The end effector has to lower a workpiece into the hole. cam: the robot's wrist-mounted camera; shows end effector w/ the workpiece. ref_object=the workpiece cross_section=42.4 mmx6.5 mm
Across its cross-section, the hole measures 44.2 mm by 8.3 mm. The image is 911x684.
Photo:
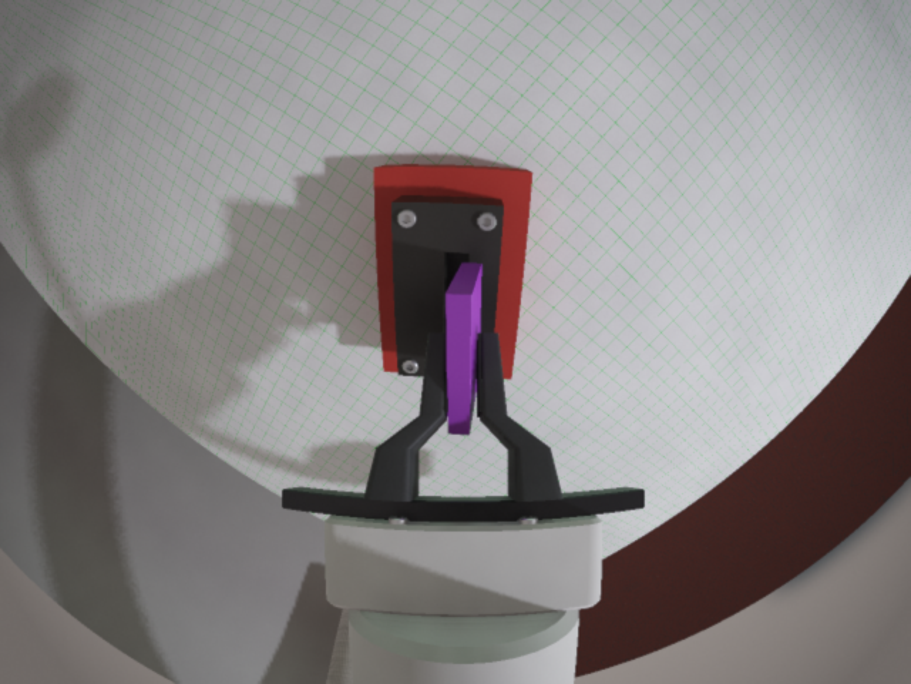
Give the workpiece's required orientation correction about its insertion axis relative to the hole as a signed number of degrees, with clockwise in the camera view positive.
2°

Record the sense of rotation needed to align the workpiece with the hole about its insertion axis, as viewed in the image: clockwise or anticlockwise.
clockwise

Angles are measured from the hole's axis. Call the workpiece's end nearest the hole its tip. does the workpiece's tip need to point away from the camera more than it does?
no

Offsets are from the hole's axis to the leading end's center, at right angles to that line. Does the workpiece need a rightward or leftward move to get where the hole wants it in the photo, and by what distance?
Leftward, 6 mm

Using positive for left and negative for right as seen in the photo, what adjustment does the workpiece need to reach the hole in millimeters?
+6 mm

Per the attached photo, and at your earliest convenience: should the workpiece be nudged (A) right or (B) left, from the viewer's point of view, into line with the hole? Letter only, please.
B

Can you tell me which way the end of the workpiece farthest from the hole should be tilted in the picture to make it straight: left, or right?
Right
